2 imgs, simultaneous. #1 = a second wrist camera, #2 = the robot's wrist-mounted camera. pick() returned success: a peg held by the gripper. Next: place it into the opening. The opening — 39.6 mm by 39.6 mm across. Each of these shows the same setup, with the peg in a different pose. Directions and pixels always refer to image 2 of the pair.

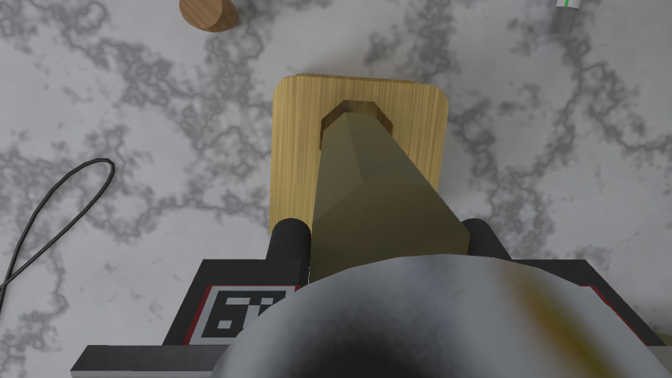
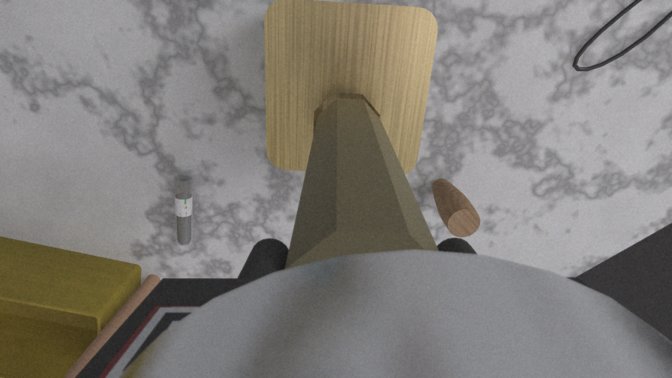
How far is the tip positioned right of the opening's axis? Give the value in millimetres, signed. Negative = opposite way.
0.8
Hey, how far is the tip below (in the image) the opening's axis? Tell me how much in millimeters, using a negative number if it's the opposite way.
-2.3
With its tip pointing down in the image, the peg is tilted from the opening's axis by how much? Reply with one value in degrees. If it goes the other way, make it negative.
0
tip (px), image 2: [348, 130]

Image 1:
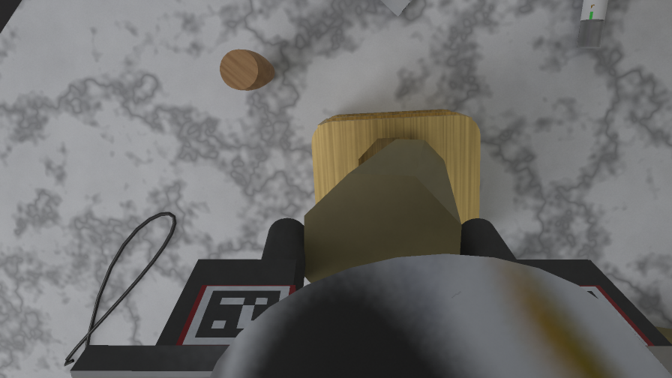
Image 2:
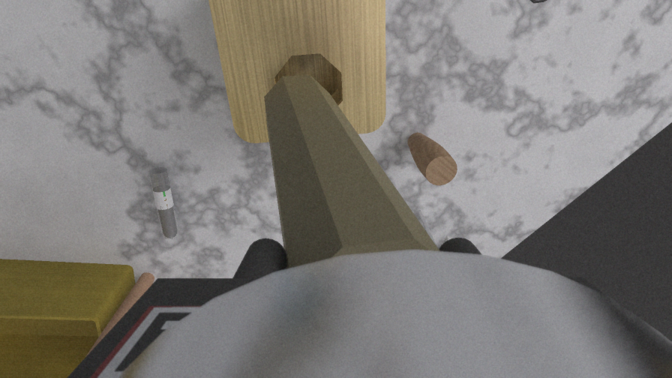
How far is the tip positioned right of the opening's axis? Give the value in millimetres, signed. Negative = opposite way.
-6.6
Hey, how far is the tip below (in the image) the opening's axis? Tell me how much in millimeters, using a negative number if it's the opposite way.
4.6
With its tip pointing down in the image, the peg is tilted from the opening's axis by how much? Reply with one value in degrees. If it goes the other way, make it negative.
-4
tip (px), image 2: [297, 108]

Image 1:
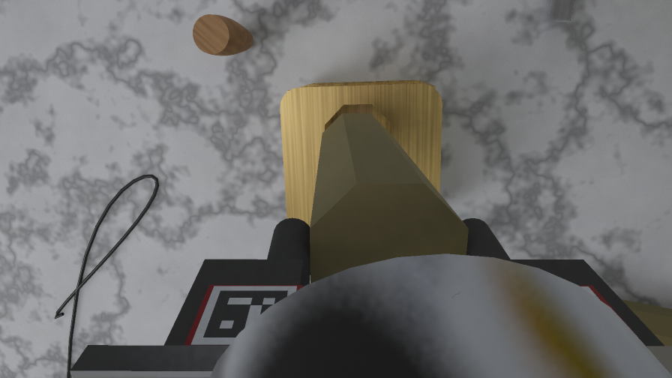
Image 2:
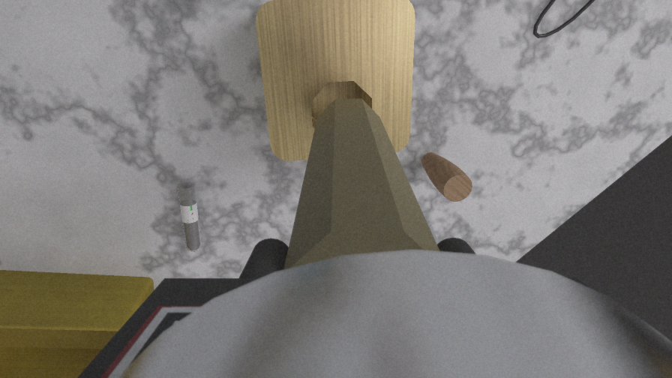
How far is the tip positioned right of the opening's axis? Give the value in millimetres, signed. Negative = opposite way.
-1.1
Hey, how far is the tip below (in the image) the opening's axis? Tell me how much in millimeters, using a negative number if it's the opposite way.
1.3
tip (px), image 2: [348, 130]

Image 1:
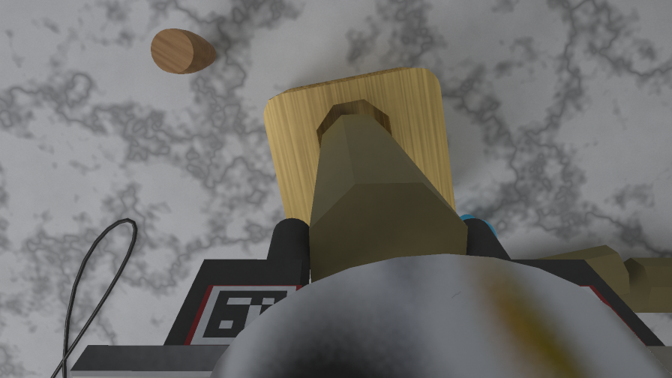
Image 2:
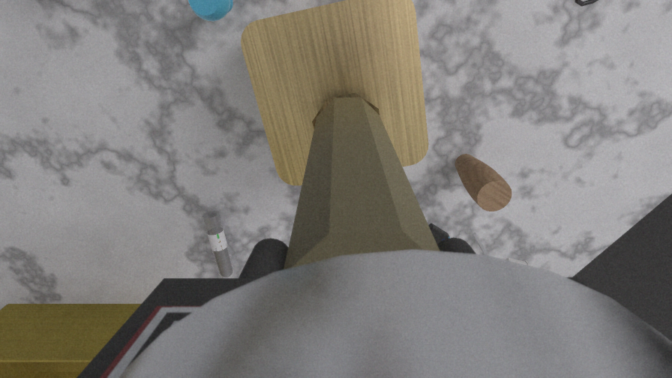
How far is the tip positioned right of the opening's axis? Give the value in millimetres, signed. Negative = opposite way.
0.1
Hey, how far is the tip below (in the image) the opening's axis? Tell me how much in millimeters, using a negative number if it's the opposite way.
-3.1
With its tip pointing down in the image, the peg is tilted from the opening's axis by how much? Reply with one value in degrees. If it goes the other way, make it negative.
0
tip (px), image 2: [348, 128]

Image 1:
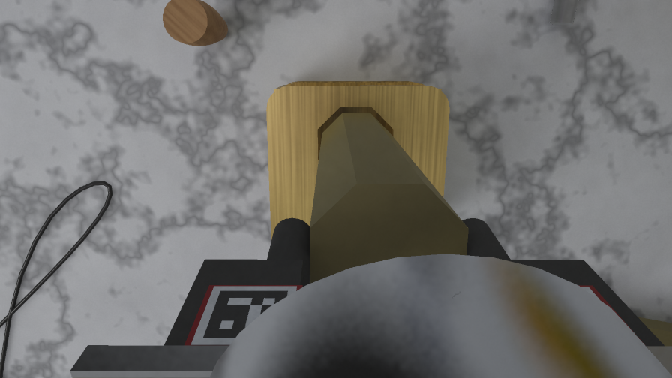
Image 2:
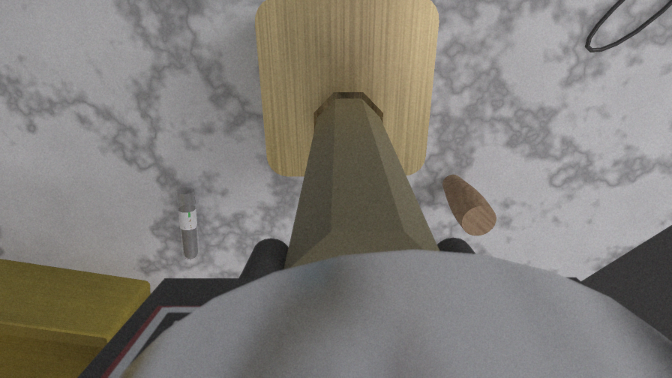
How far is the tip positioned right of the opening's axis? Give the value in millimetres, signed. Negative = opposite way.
0.0
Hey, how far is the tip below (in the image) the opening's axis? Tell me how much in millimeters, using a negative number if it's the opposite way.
0.0
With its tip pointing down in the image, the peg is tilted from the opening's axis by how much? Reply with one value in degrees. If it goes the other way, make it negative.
0
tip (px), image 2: [348, 130]

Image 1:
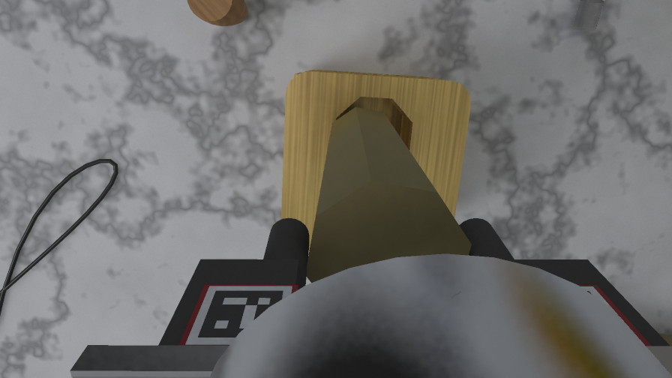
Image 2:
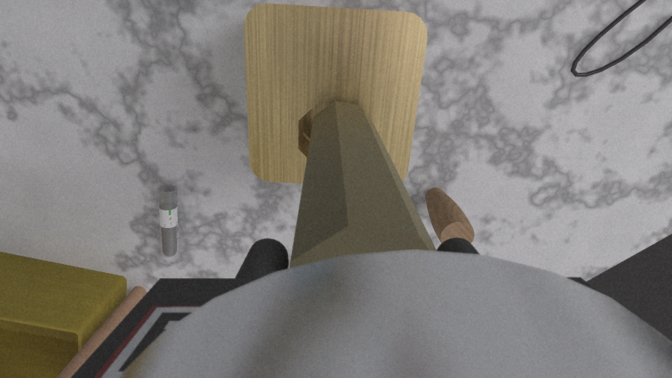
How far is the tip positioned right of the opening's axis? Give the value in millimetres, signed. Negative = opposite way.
5.6
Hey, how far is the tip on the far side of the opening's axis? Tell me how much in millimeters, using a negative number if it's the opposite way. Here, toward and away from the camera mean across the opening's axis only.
-3.0
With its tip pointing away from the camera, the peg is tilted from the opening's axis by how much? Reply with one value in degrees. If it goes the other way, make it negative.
1
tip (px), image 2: [342, 133]
